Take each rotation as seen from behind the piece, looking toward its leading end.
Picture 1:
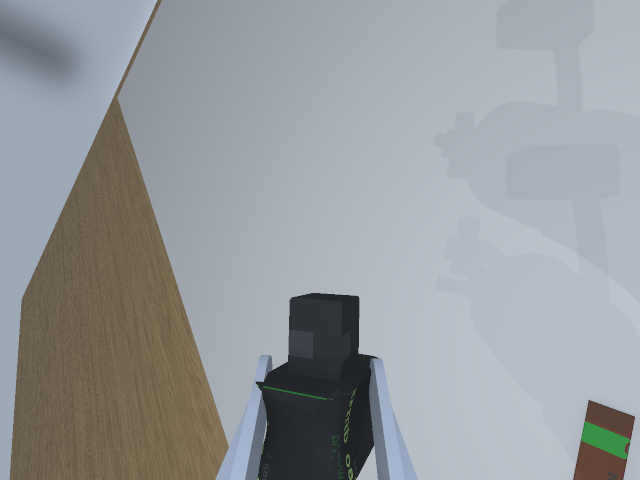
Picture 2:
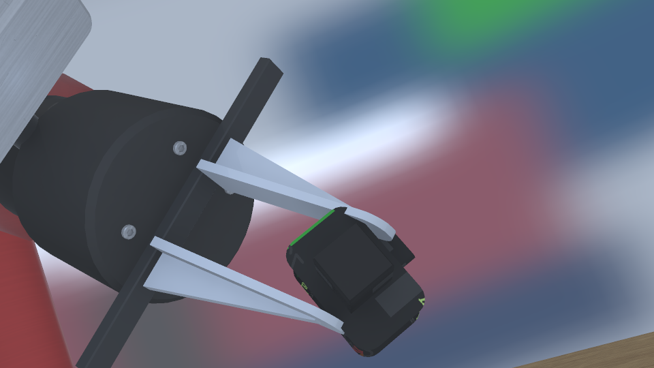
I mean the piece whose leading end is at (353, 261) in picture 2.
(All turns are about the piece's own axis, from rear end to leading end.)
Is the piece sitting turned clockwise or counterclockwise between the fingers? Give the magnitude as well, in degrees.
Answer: 22.8 deg counterclockwise
